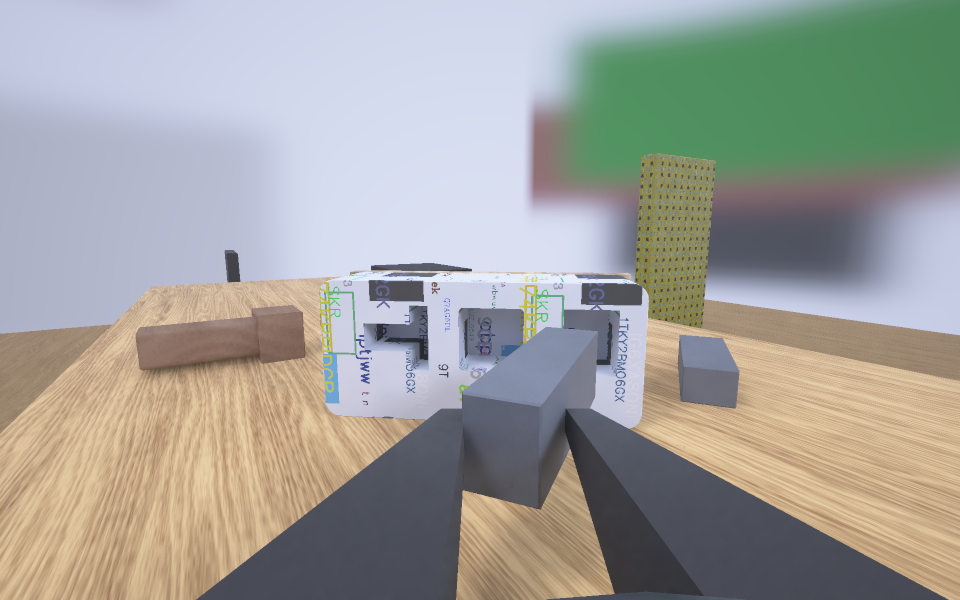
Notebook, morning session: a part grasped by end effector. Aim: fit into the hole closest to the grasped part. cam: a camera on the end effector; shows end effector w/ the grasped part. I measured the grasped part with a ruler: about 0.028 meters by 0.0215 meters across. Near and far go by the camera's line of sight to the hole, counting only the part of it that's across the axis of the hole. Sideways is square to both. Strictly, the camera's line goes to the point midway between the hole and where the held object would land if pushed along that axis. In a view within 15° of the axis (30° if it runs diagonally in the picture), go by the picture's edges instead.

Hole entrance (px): (590, 343)
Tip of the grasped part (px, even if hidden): (570, 361)
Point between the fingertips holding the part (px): (515, 417)
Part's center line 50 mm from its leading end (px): (536, 404)
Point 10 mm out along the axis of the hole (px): (593, 348)
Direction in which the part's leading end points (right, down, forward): [0.40, -0.16, 0.90]
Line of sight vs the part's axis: 21 degrees
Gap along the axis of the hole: 0.030 m
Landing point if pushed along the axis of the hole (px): (565, 343)
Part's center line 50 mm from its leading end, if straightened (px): (583, 407)
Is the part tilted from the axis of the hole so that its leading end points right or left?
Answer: Right
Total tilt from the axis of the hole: 17 degrees
